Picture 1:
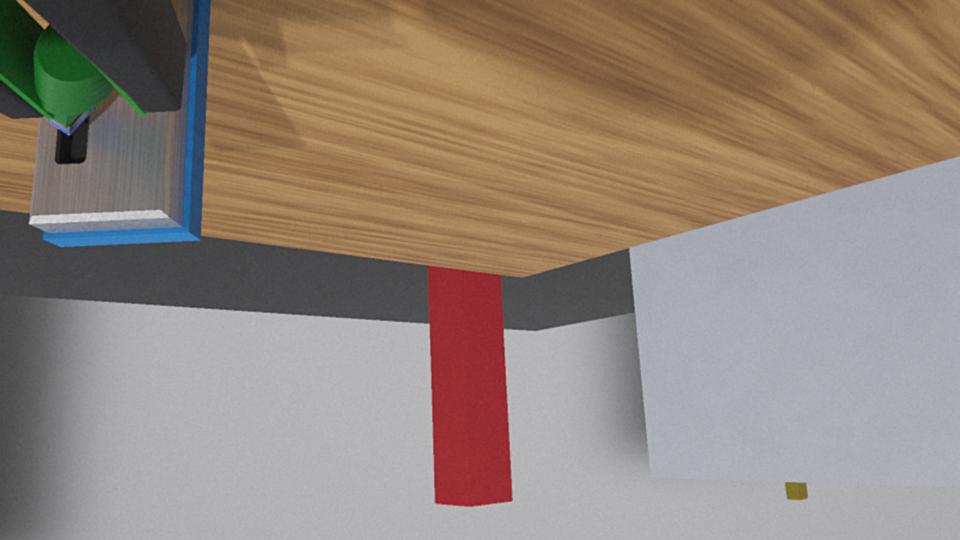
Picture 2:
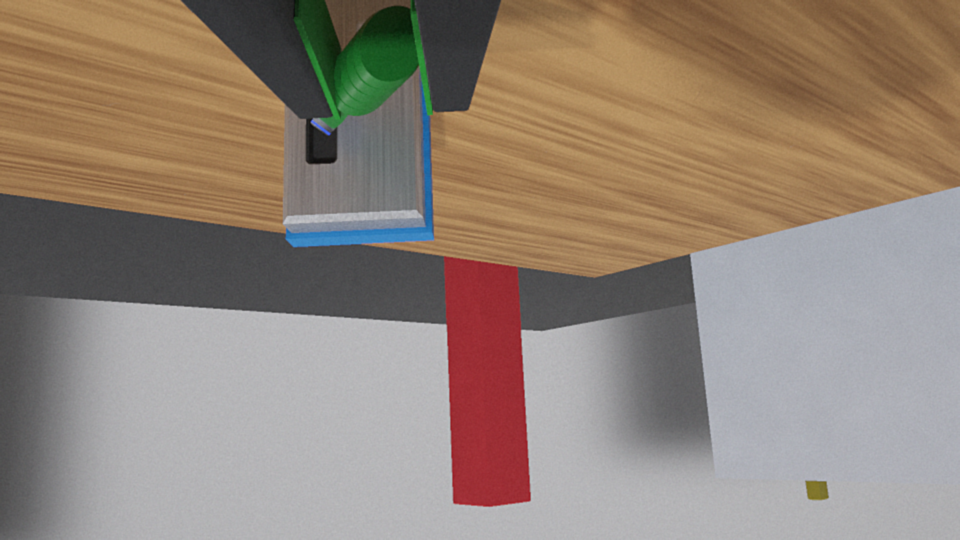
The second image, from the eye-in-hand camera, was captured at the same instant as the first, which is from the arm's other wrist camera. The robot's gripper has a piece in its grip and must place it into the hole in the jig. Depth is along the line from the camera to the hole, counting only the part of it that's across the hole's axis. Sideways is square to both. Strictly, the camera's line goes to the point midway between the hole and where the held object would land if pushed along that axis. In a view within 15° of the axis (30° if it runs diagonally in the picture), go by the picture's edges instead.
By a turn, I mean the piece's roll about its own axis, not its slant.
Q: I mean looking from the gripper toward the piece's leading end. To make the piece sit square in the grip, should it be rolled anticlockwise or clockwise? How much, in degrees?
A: anticlockwise, 31 degrees
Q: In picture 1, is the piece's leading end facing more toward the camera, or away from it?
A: away
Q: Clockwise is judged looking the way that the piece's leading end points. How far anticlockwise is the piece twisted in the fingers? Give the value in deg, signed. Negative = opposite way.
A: -31
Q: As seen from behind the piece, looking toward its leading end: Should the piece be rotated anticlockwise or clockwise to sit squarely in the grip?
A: anticlockwise
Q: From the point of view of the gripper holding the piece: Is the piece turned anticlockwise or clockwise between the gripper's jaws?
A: clockwise
